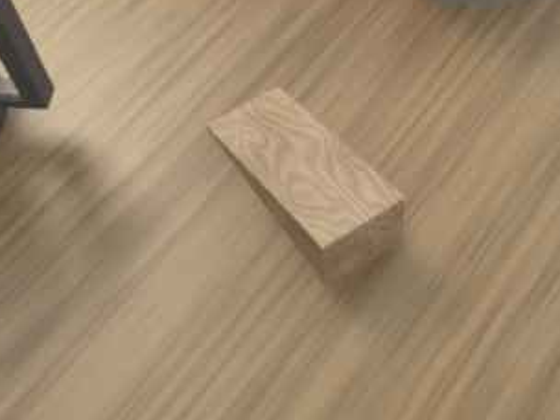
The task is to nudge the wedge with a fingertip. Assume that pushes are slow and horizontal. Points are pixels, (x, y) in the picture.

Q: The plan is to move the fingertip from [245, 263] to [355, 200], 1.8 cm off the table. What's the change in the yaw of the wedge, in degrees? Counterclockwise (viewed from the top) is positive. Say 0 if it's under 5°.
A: 27
